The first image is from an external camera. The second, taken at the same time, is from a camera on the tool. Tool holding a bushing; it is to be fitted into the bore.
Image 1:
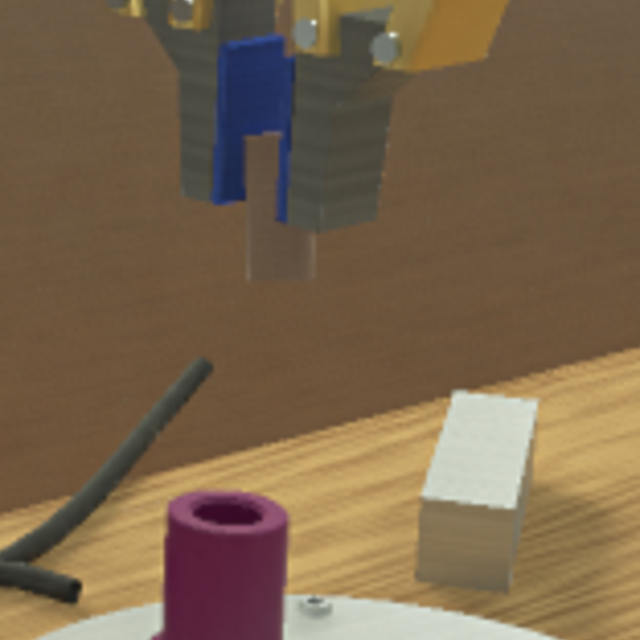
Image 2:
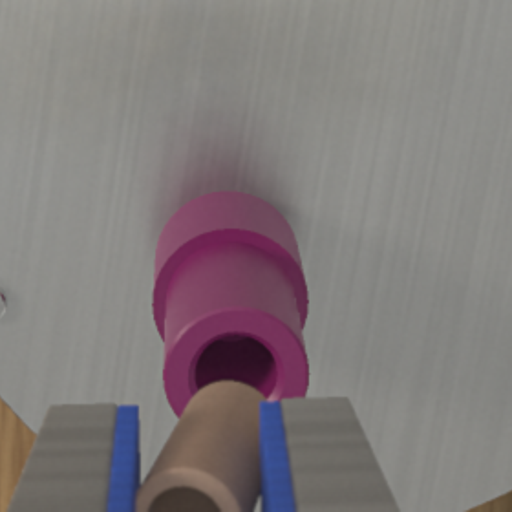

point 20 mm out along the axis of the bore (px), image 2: (242, 454)
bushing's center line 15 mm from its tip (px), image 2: (203, 488)
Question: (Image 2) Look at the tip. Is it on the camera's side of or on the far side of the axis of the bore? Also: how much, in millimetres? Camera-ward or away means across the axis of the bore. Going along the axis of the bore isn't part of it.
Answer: camera's side, 11.6 mm
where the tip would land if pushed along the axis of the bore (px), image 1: (269, 491)
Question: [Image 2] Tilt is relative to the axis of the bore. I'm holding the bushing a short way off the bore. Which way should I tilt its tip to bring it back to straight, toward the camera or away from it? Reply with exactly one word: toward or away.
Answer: toward
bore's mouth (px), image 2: (236, 377)
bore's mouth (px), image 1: (227, 510)
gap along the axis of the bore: 36.0 mm
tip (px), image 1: (280, 279)
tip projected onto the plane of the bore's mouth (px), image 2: (221, 295)
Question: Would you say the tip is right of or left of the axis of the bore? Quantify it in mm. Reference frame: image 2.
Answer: left, 1.1 mm
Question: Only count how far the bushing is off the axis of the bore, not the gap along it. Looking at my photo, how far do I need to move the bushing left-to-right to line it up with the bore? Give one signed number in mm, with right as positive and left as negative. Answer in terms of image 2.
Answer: +1.1 mm
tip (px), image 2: (230, 430)
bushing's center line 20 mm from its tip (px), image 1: (277, 154)
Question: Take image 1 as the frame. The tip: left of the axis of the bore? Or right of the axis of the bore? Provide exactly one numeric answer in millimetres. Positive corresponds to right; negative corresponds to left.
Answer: +6.3
